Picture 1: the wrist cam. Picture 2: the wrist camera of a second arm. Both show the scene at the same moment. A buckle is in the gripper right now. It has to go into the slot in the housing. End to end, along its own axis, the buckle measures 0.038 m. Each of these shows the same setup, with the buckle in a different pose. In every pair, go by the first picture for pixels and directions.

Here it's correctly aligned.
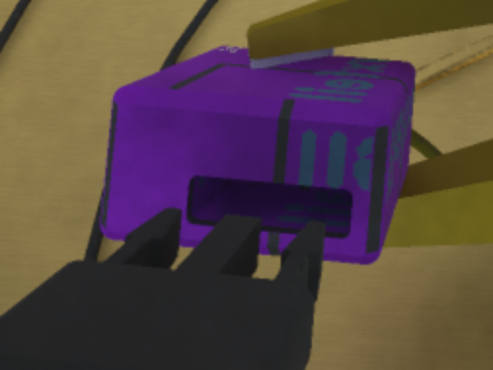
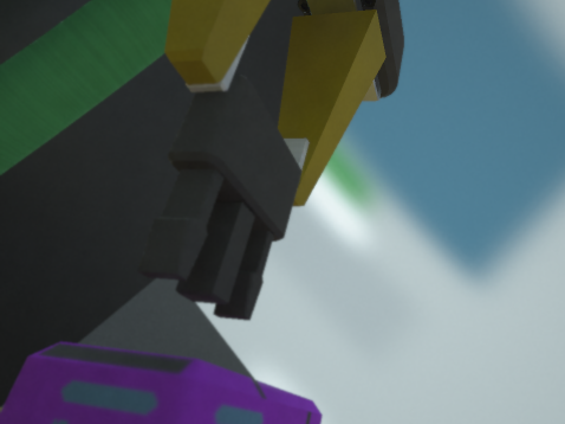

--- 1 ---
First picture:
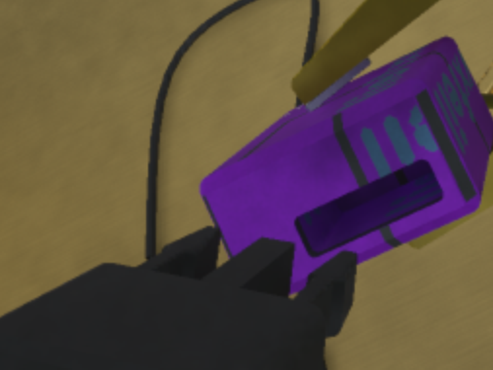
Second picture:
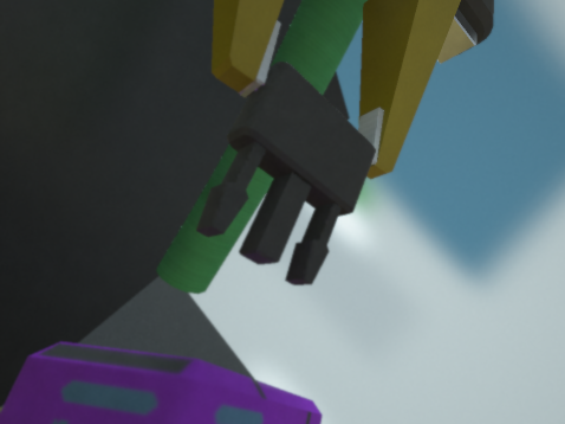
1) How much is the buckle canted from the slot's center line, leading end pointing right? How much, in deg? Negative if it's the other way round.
4

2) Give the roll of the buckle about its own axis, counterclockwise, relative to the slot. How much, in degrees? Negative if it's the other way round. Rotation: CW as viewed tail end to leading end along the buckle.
-31

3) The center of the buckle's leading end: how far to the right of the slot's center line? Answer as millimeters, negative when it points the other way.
-7.5

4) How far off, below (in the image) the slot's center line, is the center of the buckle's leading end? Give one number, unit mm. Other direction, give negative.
-1.4

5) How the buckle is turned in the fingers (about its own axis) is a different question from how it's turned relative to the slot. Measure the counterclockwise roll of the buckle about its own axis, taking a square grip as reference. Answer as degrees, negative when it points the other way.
-1

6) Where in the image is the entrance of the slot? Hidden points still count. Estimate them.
(367, 209)

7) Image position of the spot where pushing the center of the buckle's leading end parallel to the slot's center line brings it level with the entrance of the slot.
(326, 198)
